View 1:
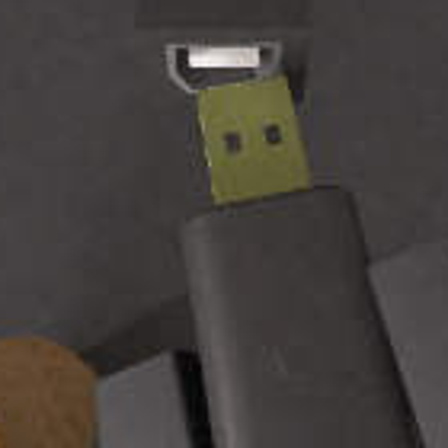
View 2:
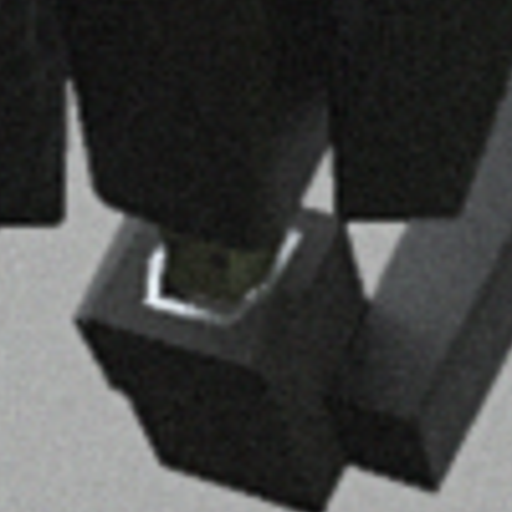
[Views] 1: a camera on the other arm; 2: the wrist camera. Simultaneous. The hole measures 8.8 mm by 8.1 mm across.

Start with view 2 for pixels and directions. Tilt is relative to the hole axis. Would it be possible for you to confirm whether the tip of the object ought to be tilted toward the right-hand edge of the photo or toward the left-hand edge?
It ought to be tilted toward the right-hand edge.

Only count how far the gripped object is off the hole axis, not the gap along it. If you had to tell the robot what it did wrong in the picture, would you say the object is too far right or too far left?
I'd say it's too far right.

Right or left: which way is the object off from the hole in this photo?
It's off to the right.

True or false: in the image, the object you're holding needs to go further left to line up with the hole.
True

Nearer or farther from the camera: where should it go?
farther

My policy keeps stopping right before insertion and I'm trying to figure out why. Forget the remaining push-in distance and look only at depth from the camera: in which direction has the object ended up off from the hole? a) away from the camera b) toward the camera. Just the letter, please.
b

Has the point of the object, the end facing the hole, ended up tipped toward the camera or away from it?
Away from it

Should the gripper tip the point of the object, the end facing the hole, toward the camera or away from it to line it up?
Toward the camera
